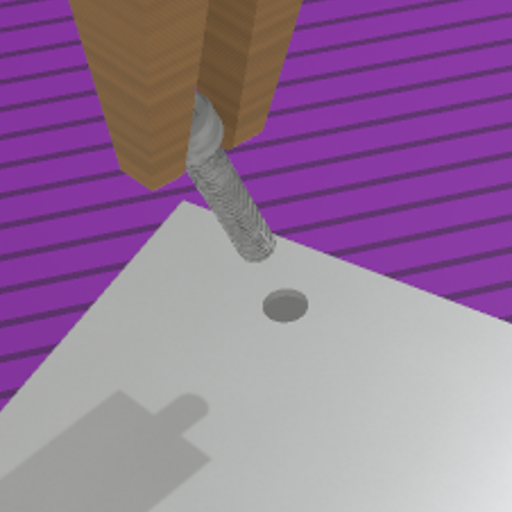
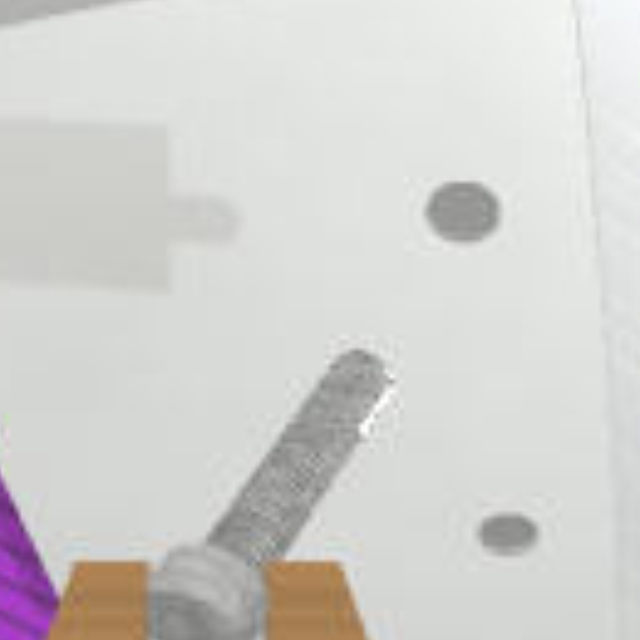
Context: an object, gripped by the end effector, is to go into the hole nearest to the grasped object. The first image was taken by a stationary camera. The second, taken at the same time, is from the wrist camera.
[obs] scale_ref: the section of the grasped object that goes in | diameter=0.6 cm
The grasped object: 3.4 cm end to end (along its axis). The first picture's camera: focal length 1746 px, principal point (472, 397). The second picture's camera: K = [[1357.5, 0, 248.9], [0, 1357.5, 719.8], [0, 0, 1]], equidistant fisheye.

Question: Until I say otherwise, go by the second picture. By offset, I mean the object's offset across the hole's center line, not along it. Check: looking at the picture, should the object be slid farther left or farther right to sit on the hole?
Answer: Farther right

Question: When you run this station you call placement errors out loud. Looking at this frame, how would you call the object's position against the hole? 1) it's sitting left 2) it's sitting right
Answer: 1

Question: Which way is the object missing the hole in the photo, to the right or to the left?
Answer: It's missing it to the left.

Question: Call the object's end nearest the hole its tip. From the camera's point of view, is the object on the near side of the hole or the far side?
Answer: The far side.

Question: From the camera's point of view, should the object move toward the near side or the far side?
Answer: Toward the near side.

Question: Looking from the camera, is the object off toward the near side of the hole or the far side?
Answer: Far side

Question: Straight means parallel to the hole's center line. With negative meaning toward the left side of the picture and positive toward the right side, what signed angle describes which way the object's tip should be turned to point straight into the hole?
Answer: -18°
